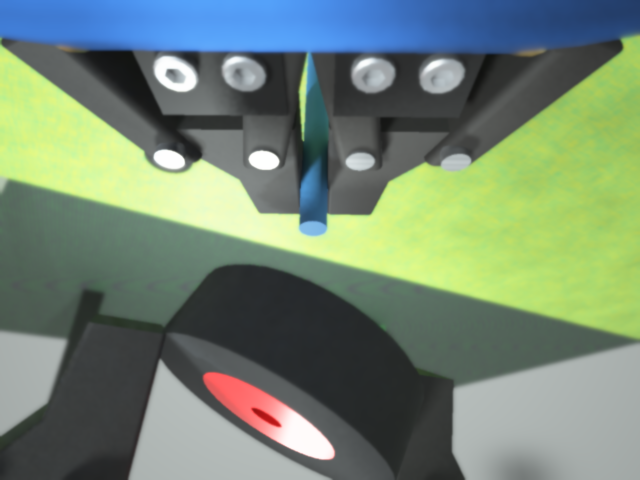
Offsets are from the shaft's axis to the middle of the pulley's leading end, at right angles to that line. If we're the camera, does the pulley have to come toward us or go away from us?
toward us
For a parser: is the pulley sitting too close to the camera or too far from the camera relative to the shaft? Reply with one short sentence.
It is too far from the camera.
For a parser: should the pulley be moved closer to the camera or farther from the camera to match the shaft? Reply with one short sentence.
It should be moved closer to the camera.
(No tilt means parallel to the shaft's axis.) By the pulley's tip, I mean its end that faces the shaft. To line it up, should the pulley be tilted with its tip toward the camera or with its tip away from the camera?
Tilt it 9° with its tip toward the camera.
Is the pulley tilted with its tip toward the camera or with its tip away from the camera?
It's tilted 9° with its tip away from the camera.
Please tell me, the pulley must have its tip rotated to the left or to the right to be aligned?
To the left.
